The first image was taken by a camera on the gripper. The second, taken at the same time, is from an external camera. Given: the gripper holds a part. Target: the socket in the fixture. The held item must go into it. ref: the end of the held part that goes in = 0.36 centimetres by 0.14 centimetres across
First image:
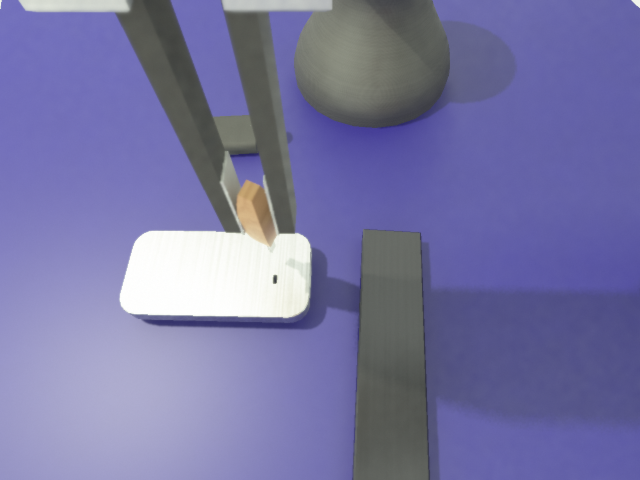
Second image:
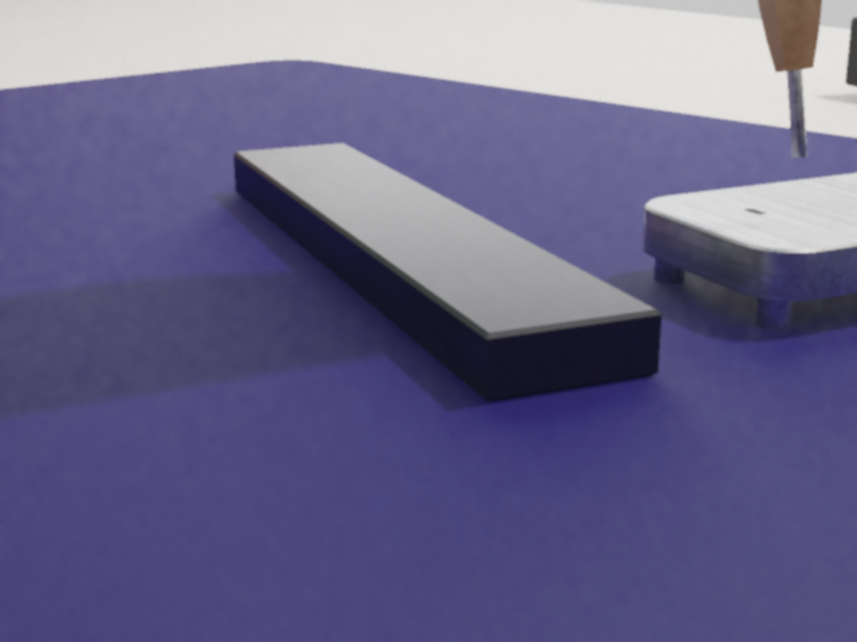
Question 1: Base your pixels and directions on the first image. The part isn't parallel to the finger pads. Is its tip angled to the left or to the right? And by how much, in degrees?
2° left
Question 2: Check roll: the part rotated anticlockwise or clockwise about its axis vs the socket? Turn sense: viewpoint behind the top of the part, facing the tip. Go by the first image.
Clockwise
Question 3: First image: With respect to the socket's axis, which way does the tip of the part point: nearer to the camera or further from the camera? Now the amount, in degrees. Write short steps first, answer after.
If it were straight, the part would be seen about 28° from end-on
It's seen about 17° from end-on
Its top leans 28 - 17 = 11° nearer to the camera, so its tip points further from the camera
=> 11° further
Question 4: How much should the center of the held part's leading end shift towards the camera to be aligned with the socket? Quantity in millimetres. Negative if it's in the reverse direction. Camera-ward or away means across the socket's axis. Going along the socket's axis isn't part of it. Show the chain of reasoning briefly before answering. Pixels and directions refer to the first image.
The first image: tip at (272, 248), socket at (274, 279)
The second image: tip at (799, 157), socket at (755, 211)
Let g be the gap along the axis, d the offset away from the first image's camera, and s the offset to the right in the first image
s ≈ 2.4 mm
In the first image it looks 11.4 mm out along the axis: 0.41 g + 0.91 d - 0.02 s = 11.4
In the second image it looks 8.3 mm out along the axis: 0.97 g - 0.12 d - 0.2 s = 8.3
Solving: g = 10.0 mm, d = 8.1 mm
=> +8.1
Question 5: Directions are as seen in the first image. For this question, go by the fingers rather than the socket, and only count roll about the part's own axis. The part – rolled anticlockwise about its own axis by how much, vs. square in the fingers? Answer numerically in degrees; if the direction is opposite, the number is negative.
-23
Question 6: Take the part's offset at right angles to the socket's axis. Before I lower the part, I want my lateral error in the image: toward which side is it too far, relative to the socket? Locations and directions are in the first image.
The right.
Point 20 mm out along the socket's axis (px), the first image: (268, 257)
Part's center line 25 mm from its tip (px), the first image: (264, 228)
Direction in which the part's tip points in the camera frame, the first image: [0.00, 0.29, 0.96]
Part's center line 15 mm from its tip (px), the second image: (793, 54)
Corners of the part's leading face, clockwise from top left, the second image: (791, 157), (800, 156), (808, 156), (798, 157)
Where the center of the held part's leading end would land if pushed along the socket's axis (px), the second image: (793, 223)
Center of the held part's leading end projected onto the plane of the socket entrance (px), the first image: (275, 260)
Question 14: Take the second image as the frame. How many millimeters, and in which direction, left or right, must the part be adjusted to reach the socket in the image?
5.8 mm, left
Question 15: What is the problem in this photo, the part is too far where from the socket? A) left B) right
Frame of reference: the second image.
B
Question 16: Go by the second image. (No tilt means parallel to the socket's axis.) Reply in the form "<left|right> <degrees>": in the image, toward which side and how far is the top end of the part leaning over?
left 8
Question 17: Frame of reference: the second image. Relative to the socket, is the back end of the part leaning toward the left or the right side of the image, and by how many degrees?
Toward the left side, 8 degrees
